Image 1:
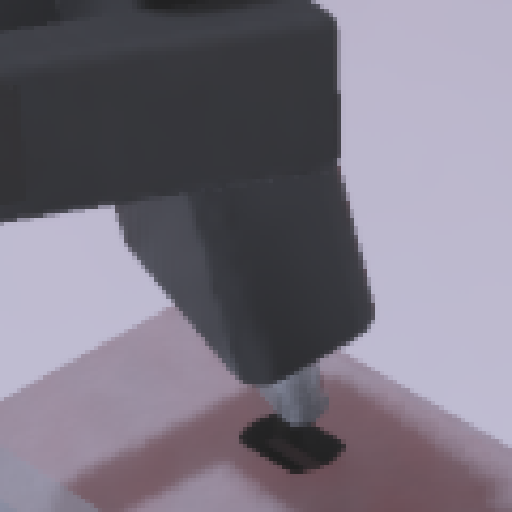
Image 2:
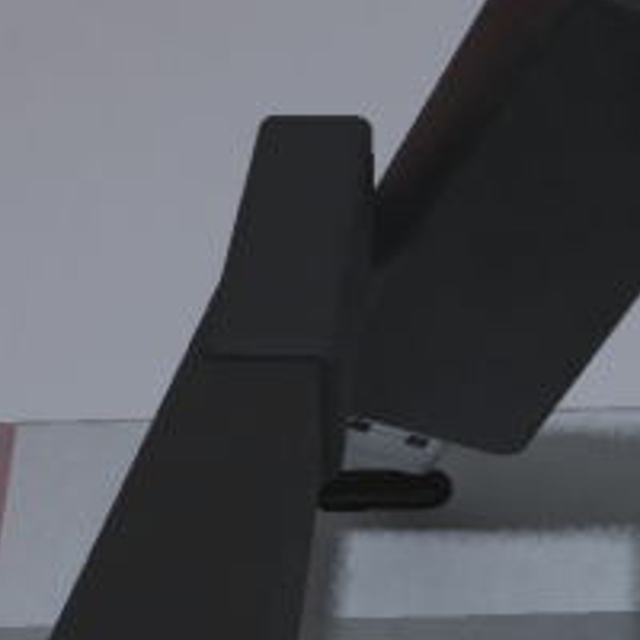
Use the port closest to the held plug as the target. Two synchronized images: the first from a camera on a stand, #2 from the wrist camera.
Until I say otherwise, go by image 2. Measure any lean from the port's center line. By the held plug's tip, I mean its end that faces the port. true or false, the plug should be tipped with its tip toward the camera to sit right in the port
true

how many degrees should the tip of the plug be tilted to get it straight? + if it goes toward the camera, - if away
+4°

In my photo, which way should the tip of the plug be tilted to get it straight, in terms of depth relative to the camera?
Toward the camera

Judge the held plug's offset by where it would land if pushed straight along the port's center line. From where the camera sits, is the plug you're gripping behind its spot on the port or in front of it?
Behind

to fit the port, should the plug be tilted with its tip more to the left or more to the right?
right

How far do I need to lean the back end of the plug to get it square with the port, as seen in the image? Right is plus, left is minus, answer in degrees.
-24°

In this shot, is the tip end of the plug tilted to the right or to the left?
It's tilted to the left.
